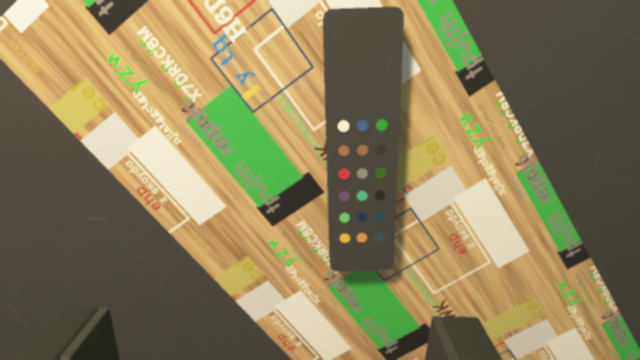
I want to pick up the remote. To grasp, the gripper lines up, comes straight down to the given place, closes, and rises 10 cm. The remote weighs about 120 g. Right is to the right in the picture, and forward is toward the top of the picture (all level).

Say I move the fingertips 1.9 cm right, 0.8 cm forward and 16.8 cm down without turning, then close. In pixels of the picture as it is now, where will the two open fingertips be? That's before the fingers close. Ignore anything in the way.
(270, 142) and (389, 146)

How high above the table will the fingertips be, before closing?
0.7 cm

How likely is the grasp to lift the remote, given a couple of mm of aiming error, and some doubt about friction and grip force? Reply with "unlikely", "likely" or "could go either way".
unlikely

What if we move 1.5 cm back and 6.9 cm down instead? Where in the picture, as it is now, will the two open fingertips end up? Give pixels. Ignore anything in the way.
(201, 251) and (381, 255)

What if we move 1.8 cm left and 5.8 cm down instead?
(145, 232) and (344, 238)
